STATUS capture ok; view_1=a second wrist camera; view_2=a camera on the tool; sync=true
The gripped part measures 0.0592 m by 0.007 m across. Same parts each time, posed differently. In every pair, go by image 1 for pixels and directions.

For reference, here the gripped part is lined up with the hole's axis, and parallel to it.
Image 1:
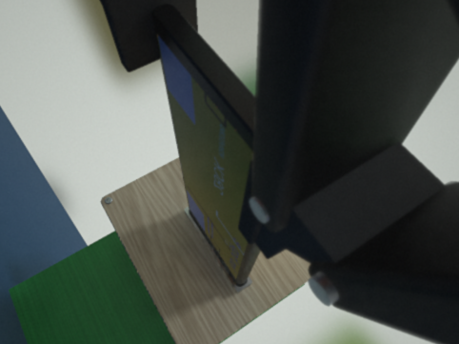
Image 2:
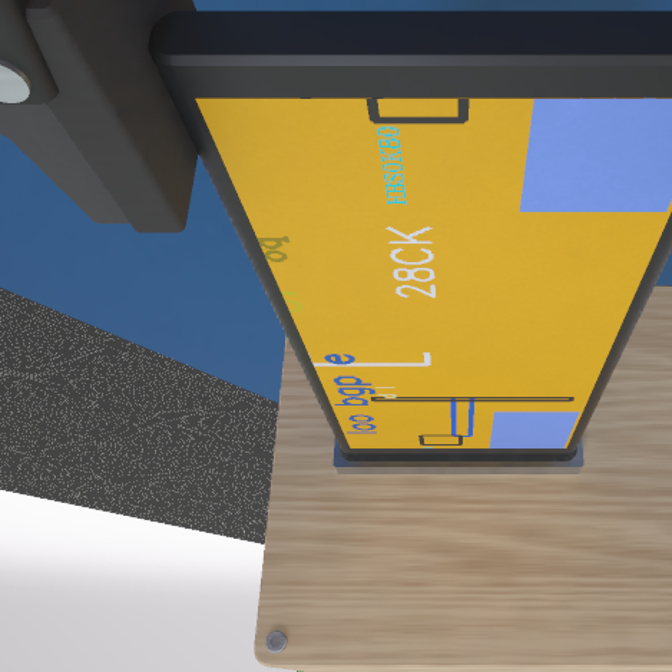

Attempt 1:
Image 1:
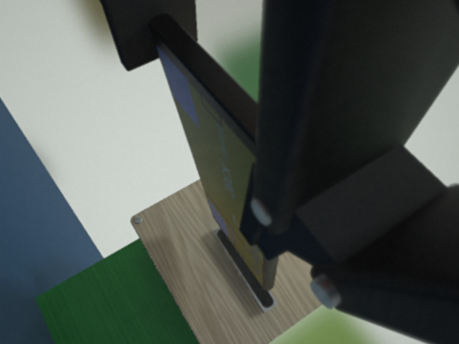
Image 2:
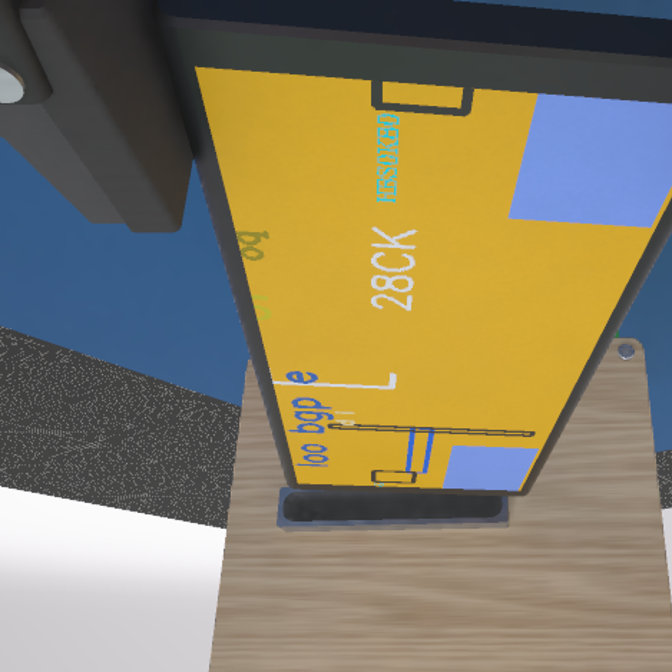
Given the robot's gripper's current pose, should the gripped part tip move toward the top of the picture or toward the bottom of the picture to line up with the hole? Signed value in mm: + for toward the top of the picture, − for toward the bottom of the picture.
-7

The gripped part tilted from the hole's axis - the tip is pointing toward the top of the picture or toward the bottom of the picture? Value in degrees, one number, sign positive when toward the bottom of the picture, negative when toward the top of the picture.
7

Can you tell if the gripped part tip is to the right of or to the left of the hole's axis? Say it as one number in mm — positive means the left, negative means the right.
5

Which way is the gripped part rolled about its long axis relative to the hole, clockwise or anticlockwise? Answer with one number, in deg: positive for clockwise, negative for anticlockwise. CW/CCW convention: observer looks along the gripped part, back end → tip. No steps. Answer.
0

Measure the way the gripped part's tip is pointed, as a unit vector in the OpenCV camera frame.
[0.13, 0.44, 0.89]

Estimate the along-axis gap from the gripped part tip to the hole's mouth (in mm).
24

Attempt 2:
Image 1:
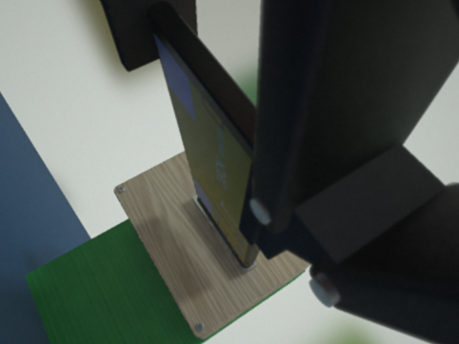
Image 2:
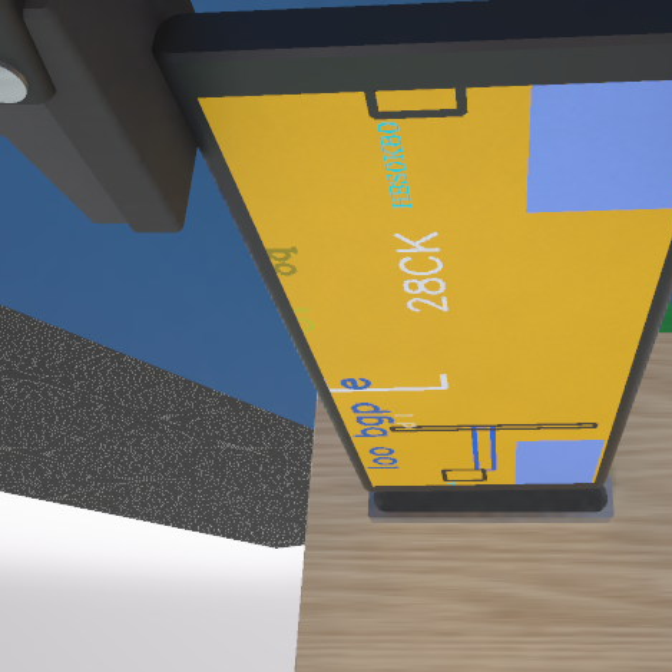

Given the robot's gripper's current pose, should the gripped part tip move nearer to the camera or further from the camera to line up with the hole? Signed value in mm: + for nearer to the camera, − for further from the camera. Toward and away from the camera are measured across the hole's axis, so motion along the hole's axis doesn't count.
-3

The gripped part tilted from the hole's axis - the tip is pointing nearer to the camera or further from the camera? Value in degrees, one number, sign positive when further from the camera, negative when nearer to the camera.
5

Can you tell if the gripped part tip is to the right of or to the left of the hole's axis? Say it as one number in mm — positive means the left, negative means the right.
0

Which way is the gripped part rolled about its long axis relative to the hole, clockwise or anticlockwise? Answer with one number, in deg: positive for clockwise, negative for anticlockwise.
0

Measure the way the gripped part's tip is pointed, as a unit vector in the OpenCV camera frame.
[0.04, 0.33, 0.94]

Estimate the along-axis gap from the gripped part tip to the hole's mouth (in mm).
14

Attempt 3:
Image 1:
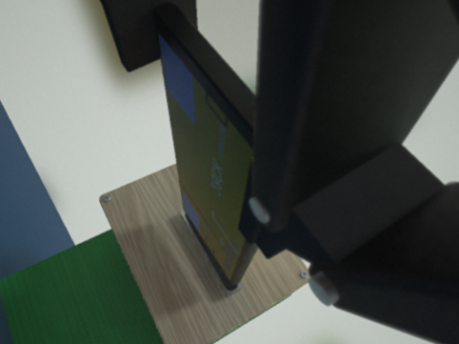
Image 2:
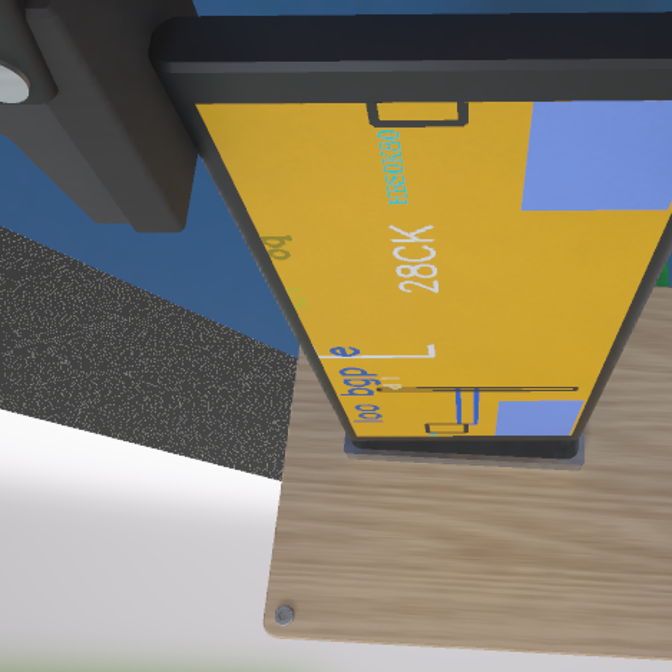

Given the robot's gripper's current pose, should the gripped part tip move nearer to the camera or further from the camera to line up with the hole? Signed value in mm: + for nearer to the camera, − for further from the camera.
0

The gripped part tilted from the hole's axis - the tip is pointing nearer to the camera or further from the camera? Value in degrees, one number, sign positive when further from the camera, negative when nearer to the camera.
2

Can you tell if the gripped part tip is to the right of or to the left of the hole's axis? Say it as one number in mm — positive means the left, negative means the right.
0

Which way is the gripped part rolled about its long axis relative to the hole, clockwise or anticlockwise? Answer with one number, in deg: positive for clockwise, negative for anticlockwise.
-3

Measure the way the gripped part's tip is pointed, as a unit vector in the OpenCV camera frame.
[-0.03, 0.42, 0.91]

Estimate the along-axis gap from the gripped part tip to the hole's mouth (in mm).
11
